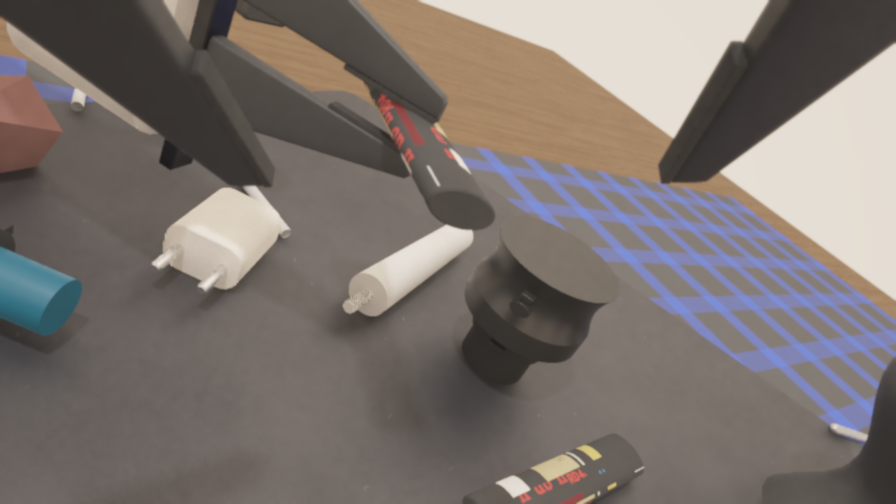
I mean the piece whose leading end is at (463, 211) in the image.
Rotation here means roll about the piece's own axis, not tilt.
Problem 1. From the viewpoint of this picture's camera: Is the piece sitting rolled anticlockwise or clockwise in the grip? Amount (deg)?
Clockwise, 8 degrees
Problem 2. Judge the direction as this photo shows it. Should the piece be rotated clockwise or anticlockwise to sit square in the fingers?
Anticlockwise
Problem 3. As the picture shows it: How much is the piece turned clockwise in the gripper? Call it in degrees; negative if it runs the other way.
+8
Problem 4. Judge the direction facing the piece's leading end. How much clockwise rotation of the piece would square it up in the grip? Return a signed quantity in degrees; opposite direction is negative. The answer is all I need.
-8
